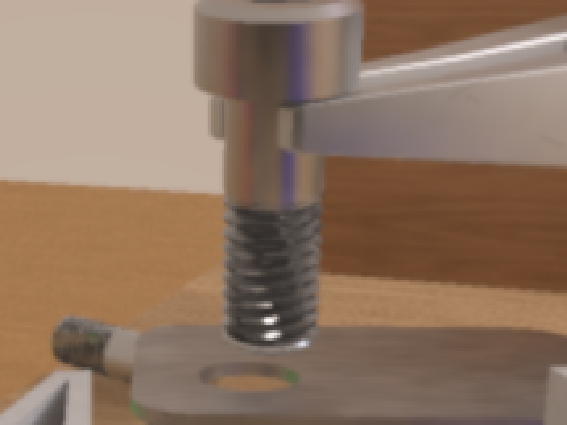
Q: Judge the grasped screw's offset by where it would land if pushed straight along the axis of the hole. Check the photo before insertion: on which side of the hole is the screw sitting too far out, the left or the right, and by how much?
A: The right, 4 mm
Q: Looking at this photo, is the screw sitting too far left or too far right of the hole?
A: It's sitting too far right.
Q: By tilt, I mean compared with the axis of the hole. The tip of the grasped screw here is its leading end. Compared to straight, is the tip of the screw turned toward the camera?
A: No
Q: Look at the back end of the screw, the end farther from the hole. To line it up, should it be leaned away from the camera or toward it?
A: Away
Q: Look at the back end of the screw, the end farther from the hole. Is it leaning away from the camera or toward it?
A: Toward it
